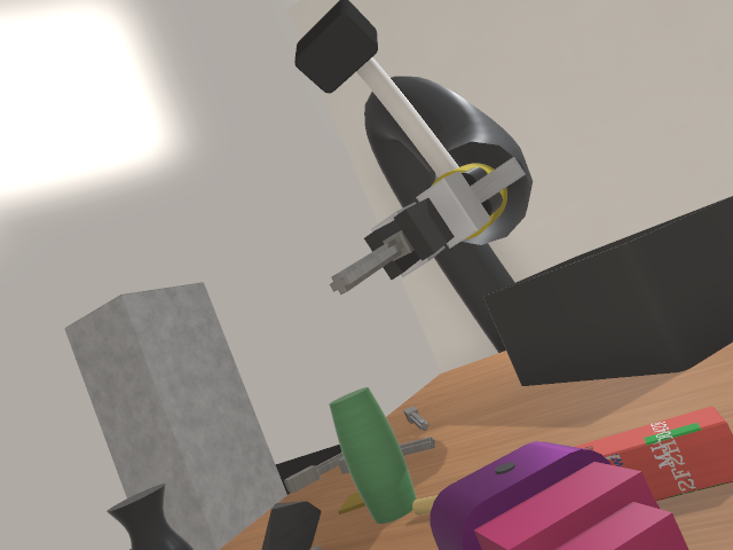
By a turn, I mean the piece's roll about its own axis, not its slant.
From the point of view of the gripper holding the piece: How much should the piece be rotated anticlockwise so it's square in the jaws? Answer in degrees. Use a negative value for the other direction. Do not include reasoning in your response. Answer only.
-7
